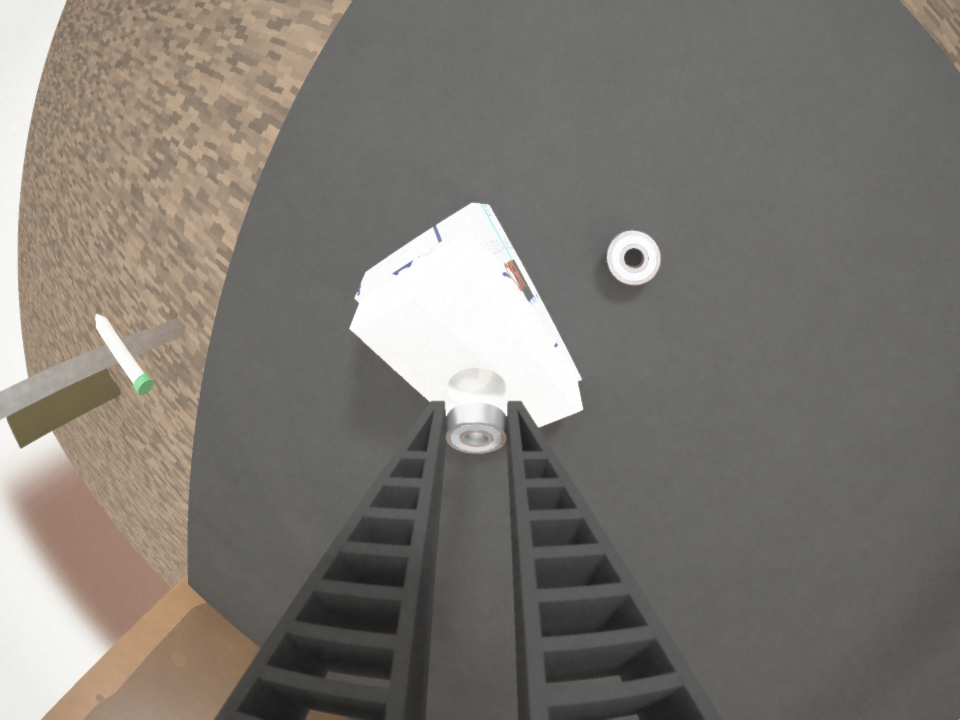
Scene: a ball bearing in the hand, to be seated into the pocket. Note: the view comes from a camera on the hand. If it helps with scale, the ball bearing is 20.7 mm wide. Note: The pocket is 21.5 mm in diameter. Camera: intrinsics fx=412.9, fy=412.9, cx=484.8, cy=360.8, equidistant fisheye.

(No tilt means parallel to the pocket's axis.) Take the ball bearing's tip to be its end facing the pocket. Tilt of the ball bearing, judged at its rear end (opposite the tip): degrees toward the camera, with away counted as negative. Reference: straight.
-4°

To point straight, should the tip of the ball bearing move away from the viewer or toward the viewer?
away
